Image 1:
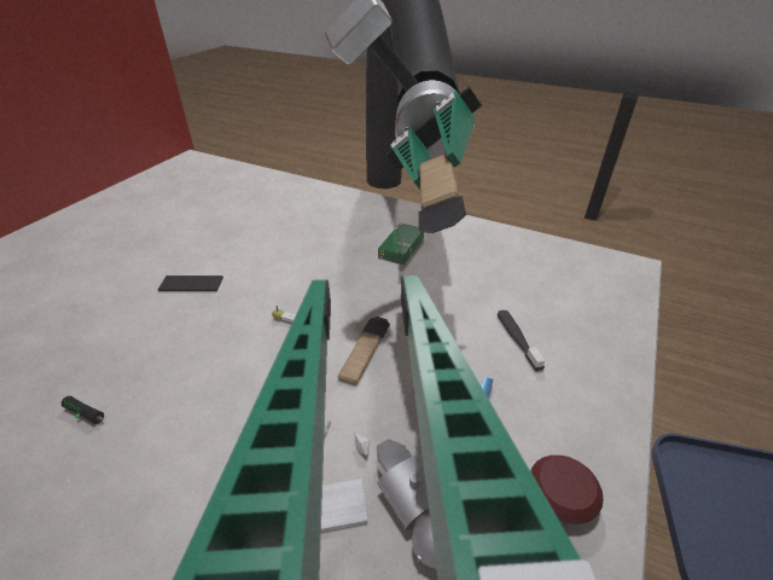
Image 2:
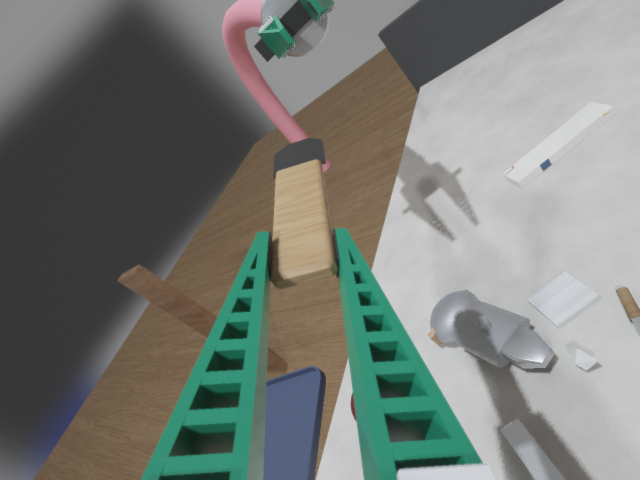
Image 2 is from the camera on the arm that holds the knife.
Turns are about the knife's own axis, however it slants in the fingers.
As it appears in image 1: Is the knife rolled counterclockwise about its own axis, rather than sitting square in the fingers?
No
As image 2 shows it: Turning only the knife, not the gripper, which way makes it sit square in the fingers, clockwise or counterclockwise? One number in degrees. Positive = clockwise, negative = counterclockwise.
+16.5
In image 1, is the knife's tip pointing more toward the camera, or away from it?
Toward
